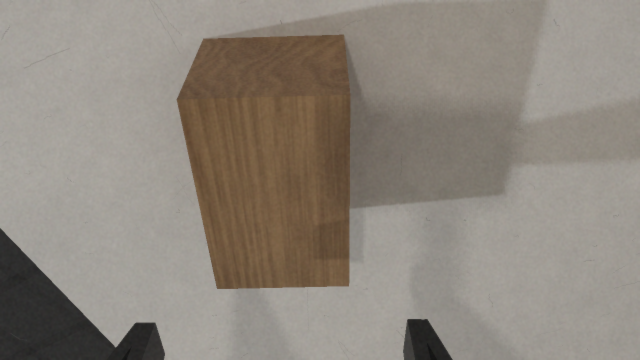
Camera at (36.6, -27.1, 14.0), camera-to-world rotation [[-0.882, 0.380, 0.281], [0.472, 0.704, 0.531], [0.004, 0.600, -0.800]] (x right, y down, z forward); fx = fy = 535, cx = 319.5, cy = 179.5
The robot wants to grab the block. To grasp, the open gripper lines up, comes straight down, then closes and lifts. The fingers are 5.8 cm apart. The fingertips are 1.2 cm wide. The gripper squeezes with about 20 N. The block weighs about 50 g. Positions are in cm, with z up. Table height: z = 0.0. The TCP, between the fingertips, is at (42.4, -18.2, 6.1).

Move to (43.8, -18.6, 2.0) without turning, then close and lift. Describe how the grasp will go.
A finger hits the block on the way in.
